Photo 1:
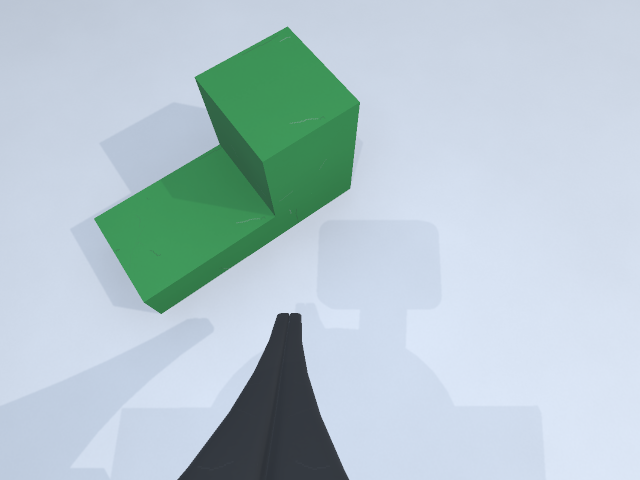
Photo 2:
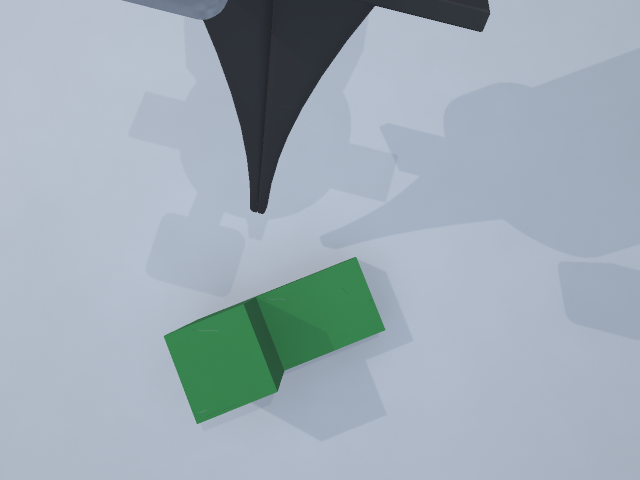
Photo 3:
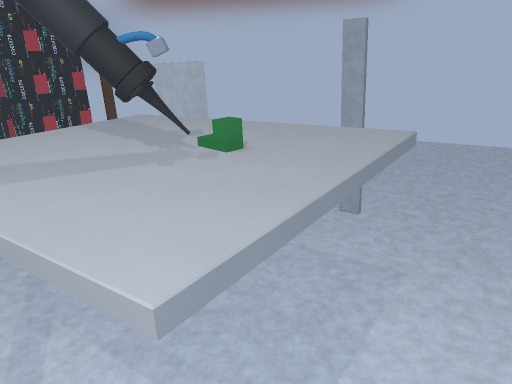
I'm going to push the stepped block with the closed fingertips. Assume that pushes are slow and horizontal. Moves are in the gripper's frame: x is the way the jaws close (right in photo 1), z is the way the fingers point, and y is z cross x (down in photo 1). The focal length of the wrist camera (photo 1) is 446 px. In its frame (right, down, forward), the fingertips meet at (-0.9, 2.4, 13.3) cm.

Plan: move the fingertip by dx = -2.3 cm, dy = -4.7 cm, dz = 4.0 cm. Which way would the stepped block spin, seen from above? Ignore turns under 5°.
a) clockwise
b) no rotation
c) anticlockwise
b

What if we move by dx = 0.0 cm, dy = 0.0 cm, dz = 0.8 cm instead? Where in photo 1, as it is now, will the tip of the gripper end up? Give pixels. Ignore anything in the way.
(291, 308)

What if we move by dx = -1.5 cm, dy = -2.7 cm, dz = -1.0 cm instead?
(224, 243)
